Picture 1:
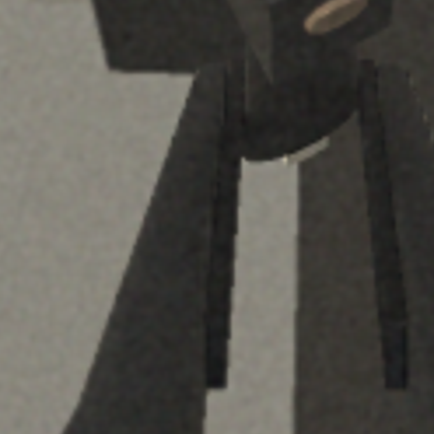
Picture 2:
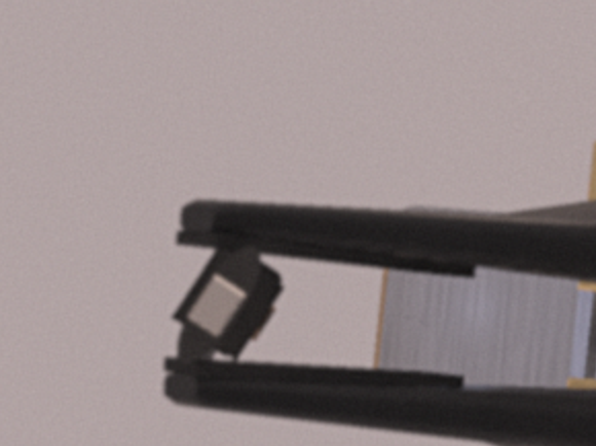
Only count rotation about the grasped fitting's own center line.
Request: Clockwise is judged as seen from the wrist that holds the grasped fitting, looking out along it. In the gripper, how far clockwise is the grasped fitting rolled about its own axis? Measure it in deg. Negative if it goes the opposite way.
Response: -28

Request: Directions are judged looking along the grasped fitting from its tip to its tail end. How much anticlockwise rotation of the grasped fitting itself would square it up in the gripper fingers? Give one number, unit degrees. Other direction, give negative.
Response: 28

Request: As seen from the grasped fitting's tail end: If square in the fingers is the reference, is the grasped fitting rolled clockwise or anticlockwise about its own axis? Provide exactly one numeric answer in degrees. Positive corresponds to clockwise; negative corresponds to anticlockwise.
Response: -28
